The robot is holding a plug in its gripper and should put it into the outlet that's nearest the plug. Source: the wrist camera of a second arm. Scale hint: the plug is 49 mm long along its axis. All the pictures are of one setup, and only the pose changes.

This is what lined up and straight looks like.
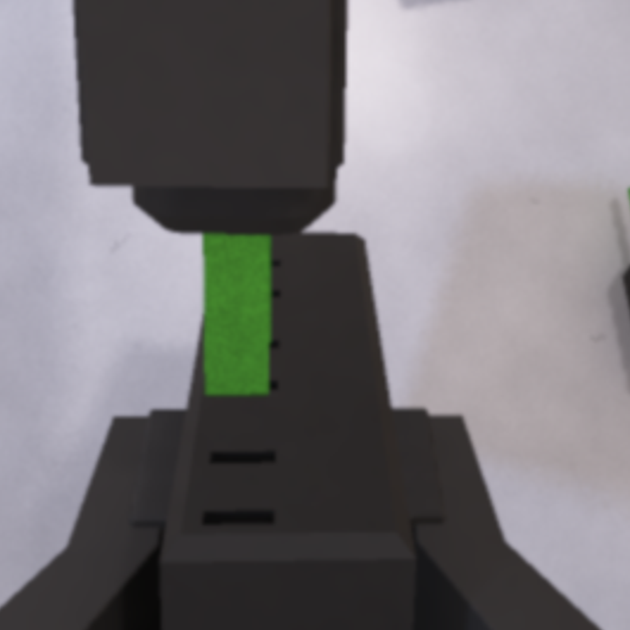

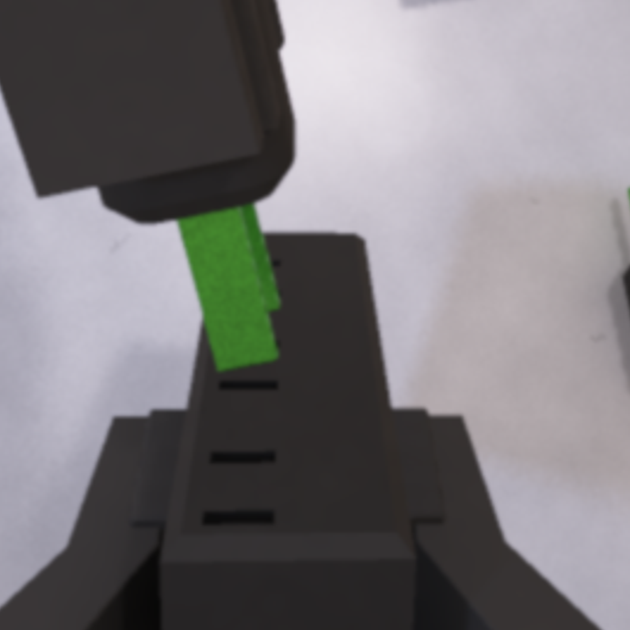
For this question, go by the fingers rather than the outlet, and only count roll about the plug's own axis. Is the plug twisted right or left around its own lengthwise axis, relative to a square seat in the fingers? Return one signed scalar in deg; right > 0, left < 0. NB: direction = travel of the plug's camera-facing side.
0.0
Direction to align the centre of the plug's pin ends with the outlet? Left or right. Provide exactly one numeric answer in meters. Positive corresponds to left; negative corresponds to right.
0.0012
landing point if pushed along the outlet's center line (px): (252, 464)

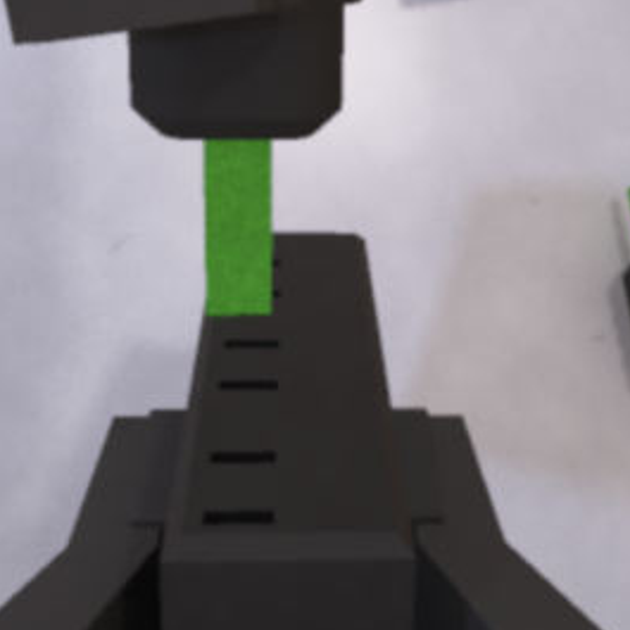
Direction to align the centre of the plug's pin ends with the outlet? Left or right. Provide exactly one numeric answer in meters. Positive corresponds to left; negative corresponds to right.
-0.0003
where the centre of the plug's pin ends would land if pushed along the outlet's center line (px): (238, 495)

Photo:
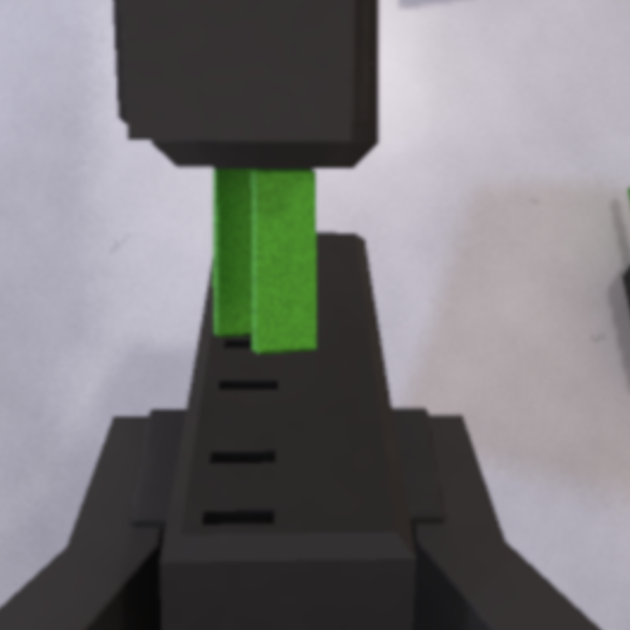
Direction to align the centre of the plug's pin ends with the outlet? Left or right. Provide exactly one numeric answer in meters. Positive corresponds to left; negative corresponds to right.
0.0025
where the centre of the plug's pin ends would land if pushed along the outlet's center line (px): (263, 489)

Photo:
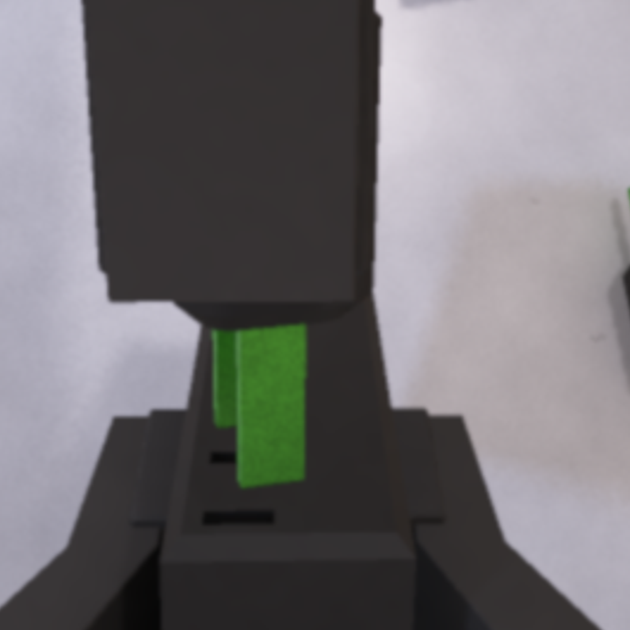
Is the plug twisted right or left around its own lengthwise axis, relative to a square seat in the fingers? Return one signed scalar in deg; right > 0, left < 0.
13.8
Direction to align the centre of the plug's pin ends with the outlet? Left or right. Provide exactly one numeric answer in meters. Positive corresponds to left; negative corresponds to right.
0.0018
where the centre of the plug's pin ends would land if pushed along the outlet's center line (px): (257, 514)

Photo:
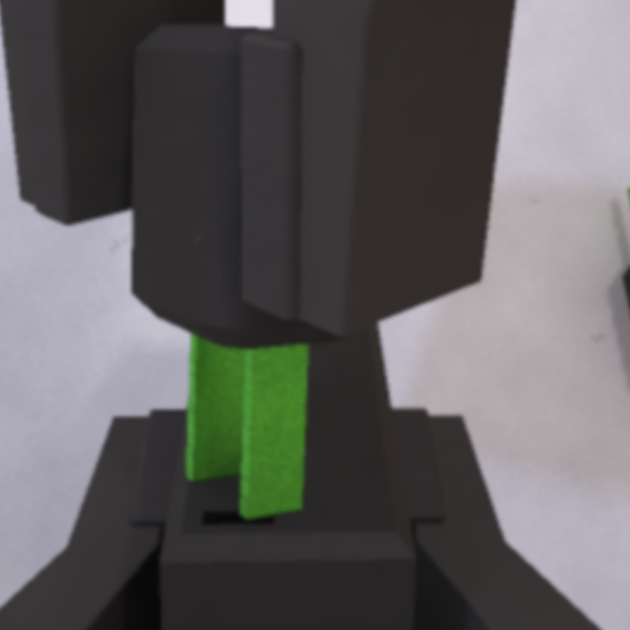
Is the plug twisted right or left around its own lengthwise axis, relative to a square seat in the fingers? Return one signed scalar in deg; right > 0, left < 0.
-14.0
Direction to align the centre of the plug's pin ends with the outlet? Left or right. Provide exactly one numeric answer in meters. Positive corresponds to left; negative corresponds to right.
0.0001
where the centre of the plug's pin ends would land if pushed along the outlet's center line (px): (242, 508)
